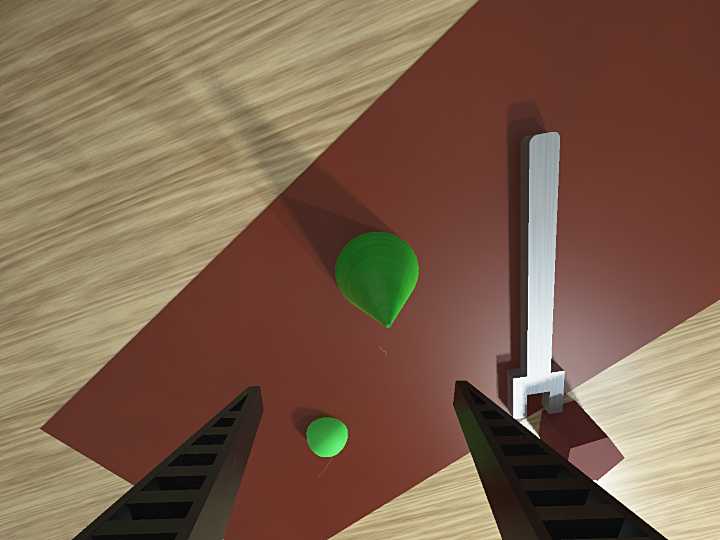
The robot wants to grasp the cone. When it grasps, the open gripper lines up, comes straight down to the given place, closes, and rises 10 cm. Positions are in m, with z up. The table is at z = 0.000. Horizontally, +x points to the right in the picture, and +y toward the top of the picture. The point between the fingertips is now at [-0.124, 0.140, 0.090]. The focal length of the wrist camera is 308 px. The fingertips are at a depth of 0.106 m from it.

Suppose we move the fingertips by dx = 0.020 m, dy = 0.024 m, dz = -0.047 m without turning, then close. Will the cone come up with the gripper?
No
